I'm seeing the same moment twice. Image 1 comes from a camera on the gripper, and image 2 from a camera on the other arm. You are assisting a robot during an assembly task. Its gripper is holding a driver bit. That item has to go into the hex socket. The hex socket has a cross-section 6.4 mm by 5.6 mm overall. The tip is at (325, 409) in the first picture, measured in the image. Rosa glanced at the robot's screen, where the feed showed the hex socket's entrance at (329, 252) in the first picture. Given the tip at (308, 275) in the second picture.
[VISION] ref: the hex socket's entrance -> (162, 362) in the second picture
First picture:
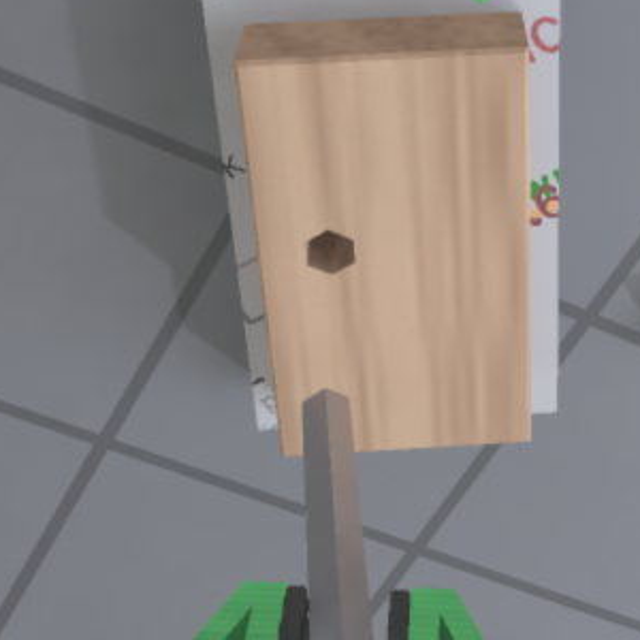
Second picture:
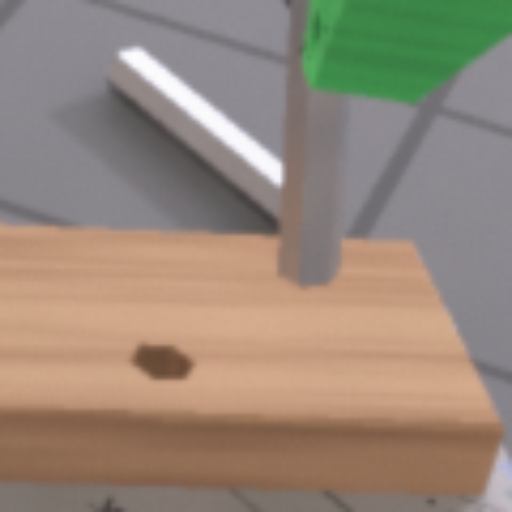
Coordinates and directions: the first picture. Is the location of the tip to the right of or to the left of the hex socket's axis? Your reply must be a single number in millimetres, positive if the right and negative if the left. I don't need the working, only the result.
1.2

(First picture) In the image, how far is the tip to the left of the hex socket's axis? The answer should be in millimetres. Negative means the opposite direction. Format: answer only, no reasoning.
-1.2

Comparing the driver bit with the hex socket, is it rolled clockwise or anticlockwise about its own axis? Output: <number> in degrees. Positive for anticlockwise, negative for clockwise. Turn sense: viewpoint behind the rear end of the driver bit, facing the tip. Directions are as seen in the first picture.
-3

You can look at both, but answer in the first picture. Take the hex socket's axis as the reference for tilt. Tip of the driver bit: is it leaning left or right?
Left.

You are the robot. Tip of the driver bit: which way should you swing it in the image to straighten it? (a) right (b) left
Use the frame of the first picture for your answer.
a

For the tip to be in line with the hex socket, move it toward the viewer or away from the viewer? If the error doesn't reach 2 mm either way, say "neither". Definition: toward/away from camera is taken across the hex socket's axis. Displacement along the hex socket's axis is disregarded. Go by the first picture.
Toward

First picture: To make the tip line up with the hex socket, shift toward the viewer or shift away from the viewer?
Toward

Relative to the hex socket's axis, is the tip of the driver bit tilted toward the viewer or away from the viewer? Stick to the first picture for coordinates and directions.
Away
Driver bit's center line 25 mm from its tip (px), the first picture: (339, 620)
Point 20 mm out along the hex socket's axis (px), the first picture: (314, 399)
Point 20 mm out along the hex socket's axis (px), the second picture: (205, 181)
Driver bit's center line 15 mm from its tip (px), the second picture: (316, 127)
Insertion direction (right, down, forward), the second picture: [-0.12, 0.81, 0.57]
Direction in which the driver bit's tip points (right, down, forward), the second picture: [0.03, 0.88, 0.47]
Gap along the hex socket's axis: 10.7 mm
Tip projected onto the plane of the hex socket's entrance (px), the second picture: (283, 369)
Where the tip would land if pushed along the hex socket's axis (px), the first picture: (332, 332)

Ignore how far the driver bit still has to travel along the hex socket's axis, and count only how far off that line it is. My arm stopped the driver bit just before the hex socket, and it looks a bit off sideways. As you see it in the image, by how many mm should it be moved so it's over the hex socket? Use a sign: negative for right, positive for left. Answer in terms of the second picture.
+11.0 mm
